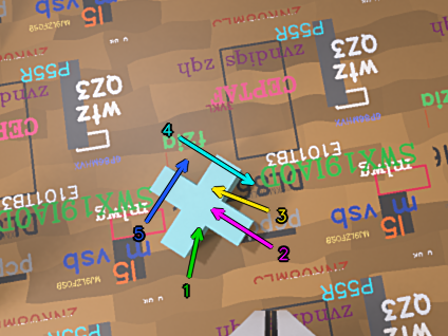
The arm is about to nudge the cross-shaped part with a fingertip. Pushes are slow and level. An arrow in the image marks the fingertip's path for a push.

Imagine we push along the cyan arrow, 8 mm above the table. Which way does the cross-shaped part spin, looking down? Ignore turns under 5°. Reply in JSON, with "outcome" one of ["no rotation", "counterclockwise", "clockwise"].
{"outcome": "clockwise"}
